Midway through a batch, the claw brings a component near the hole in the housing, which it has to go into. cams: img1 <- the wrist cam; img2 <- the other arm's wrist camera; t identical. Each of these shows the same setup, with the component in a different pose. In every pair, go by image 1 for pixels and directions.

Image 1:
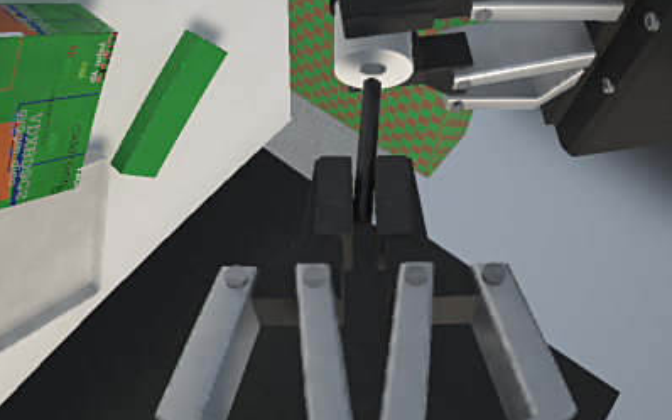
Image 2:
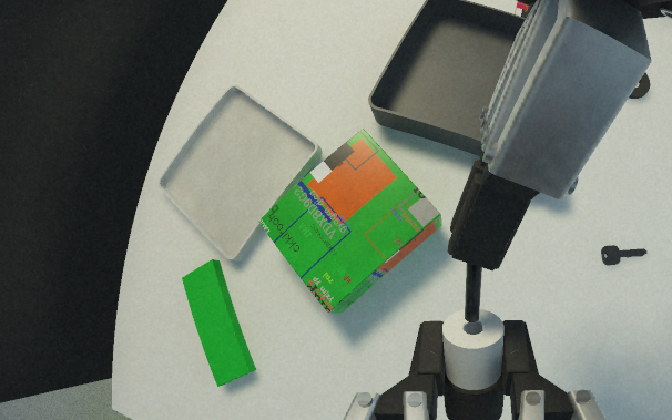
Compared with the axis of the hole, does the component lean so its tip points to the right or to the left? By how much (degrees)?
right, 4.5°
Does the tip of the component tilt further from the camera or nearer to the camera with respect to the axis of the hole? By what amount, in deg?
further, 3.1°
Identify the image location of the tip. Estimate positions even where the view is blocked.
(372, 81)
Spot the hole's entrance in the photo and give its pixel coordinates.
(373, 70)
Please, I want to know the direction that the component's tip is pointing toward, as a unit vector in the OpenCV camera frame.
[0.08, -0.91, 0.40]
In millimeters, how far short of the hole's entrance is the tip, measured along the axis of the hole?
3 mm

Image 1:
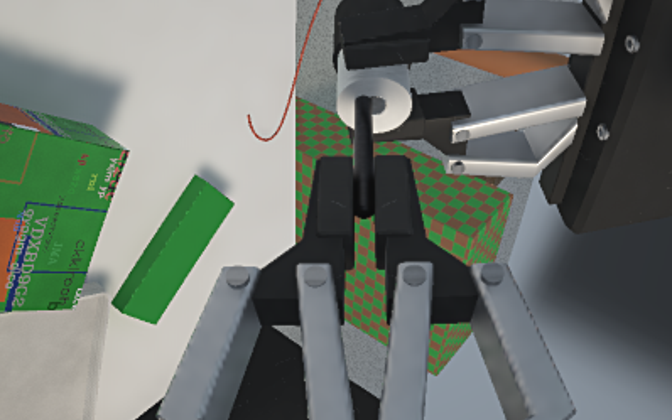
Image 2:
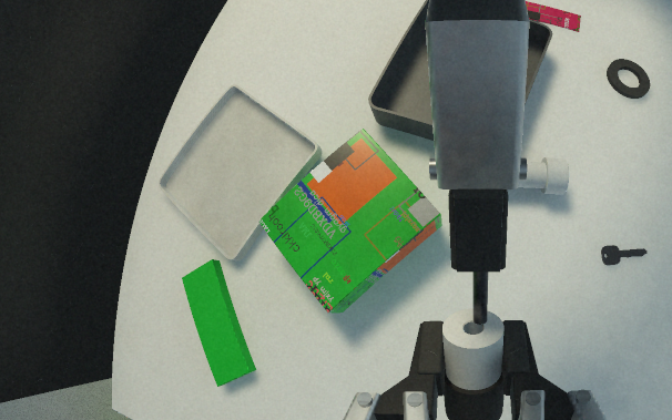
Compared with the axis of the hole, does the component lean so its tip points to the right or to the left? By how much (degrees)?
right, 0.5°
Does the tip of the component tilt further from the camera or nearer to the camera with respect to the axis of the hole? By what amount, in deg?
further, 0.3°
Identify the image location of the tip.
(363, 100)
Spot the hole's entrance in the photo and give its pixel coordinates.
(374, 106)
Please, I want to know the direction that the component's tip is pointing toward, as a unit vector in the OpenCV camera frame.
[0.01, -0.75, 0.66]
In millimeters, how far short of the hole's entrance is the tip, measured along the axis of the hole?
0 mm

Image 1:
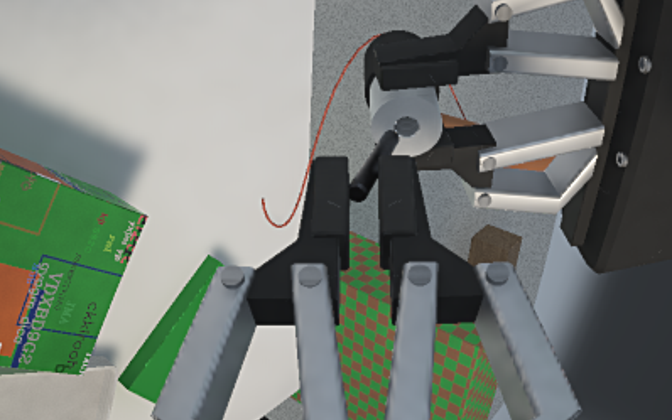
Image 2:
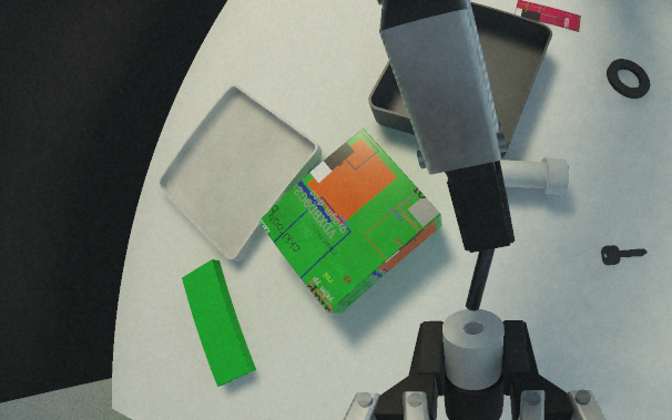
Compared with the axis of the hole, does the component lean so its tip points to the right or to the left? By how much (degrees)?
right, 12.8°
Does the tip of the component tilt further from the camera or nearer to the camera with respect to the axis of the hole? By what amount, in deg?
further, 15.7°
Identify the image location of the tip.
(391, 137)
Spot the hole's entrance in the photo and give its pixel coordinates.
(406, 127)
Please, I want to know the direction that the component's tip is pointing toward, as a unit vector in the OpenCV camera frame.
[0.26, -0.38, 0.89]
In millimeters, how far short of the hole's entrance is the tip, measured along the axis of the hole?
4 mm

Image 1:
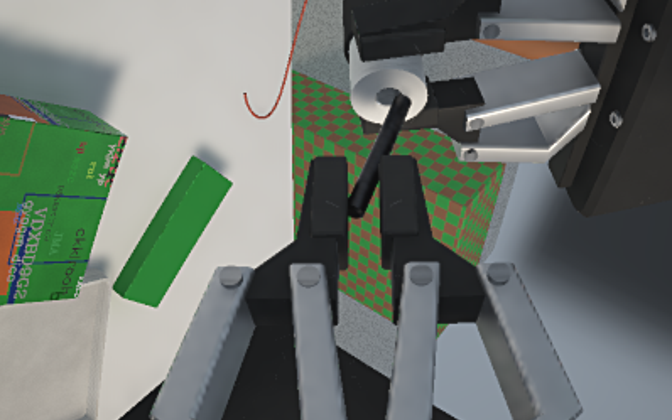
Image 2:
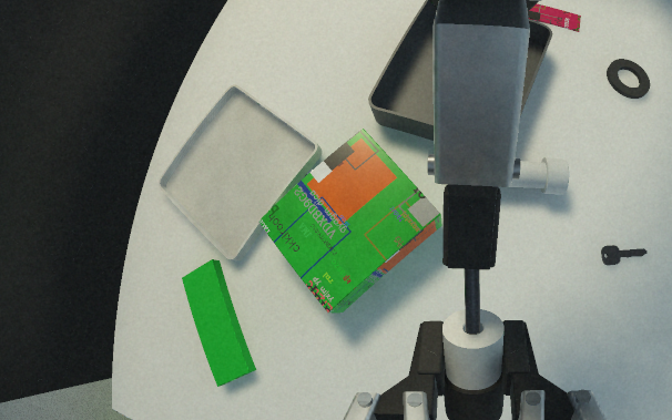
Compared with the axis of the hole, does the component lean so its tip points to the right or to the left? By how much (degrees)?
right, 21.8°
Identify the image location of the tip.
(403, 99)
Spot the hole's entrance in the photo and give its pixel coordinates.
(389, 97)
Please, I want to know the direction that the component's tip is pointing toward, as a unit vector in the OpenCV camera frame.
[0.35, -0.75, 0.56]
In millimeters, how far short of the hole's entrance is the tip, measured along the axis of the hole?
1 mm

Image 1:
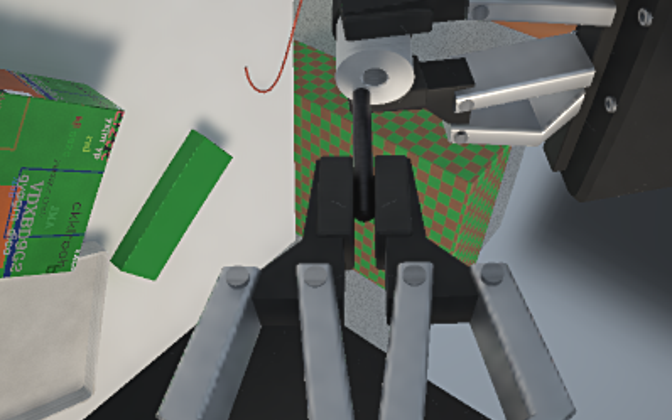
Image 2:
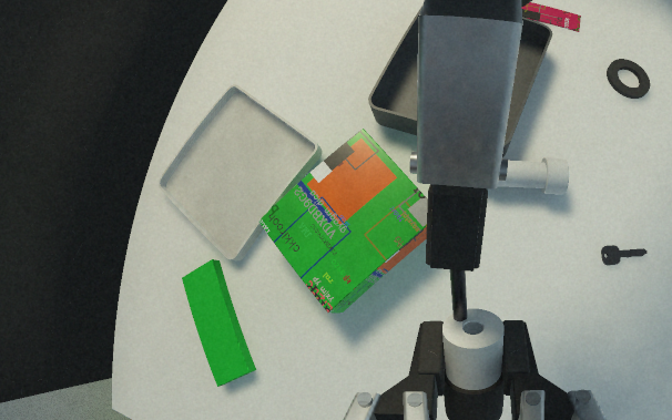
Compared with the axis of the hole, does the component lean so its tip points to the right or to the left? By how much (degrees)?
left, 0.5°
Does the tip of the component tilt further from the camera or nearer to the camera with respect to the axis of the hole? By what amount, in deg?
nearer, 1.0°
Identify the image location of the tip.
(361, 92)
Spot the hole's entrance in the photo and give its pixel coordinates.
(374, 78)
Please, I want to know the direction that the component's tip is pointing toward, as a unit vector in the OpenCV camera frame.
[-0.01, -0.82, 0.57]
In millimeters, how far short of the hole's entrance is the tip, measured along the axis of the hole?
1 mm
